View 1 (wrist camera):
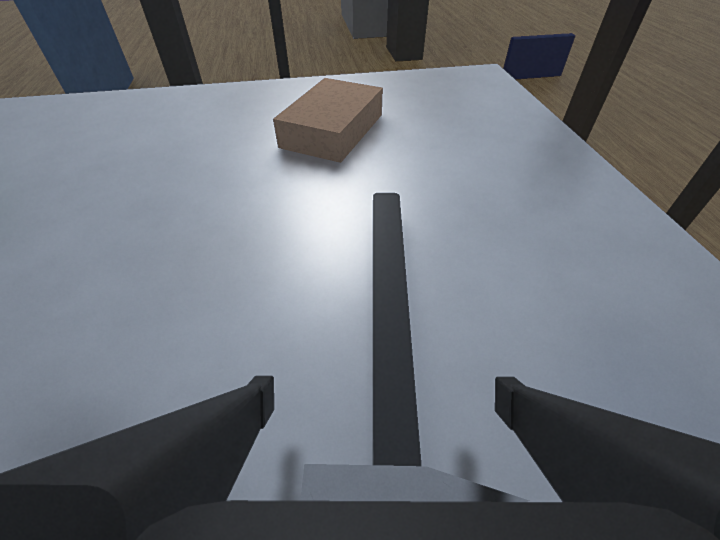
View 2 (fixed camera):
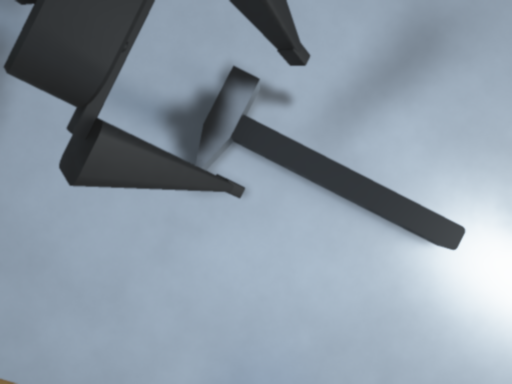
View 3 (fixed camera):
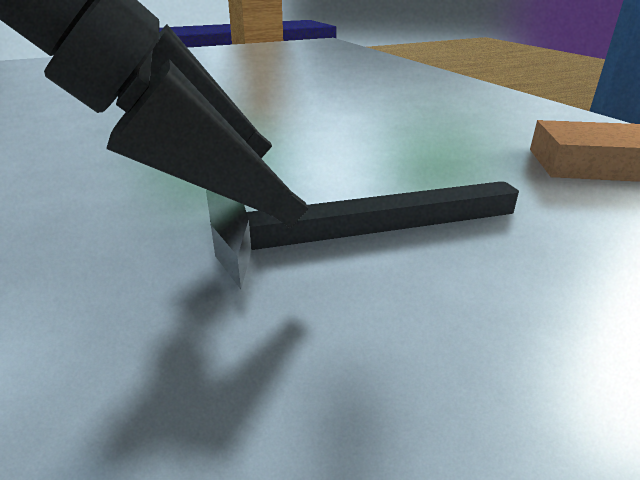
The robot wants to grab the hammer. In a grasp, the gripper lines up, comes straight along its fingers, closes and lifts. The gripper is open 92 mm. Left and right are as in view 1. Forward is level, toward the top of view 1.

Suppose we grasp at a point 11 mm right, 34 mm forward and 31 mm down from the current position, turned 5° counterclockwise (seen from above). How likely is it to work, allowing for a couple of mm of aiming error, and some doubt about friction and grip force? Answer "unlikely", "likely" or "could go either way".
likely
